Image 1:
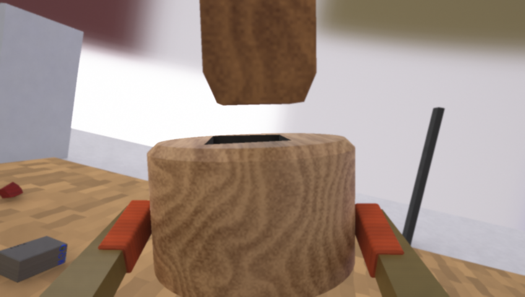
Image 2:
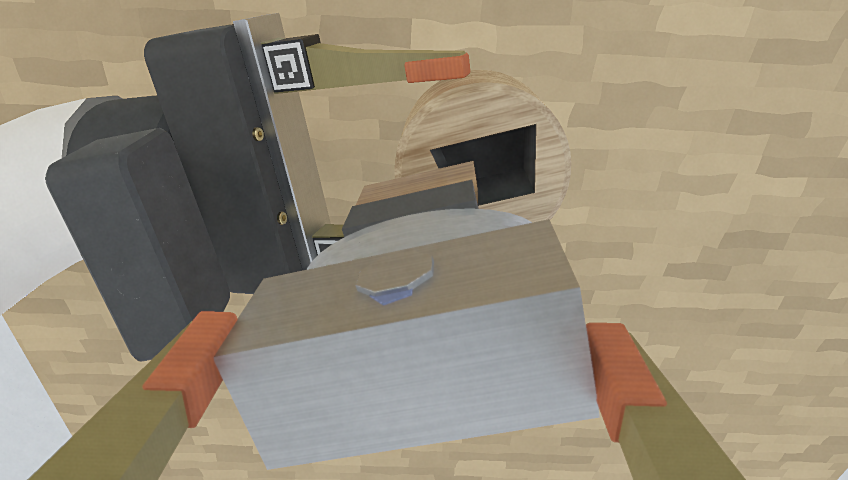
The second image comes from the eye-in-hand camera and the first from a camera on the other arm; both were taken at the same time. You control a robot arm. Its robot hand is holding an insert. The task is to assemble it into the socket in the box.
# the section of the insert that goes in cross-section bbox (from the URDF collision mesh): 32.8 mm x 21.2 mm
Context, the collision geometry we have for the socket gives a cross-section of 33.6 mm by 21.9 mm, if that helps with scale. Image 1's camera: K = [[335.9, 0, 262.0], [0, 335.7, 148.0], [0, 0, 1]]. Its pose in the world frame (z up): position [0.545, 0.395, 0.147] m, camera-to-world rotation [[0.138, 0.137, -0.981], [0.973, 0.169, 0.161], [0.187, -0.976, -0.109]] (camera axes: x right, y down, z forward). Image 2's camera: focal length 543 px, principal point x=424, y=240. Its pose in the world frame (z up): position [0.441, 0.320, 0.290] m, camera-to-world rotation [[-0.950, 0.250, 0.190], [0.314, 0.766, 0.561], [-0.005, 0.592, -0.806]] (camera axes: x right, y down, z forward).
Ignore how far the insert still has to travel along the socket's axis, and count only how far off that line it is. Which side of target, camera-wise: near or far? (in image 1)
Near.
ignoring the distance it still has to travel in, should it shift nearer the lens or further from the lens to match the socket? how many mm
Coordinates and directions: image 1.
further from the lens, 20.4 mm
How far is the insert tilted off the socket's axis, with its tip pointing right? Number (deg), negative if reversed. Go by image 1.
0
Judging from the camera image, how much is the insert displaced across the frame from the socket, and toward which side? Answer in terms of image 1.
3.1 mm toward the right
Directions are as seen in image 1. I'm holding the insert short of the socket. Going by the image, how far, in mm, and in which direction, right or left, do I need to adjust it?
3.1 mm, left
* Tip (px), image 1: x=258, y=104
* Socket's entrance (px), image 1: x=247, y=138
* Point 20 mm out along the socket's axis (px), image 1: x=245, y=68
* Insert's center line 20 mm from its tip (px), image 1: x=255, y=12
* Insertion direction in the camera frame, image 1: [0.03, 0.99, 0.10]
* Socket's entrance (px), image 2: x=489, y=170
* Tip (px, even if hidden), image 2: x=427, y=200
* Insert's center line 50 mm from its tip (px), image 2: x=419, y=277
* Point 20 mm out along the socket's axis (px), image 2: x=494, y=190
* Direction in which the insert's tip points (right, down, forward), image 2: [0.04, -0.41, 0.91]
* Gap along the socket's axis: 9.2 mm
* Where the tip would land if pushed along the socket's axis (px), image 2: x=428, y=190
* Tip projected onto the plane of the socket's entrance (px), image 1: x=259, y=144
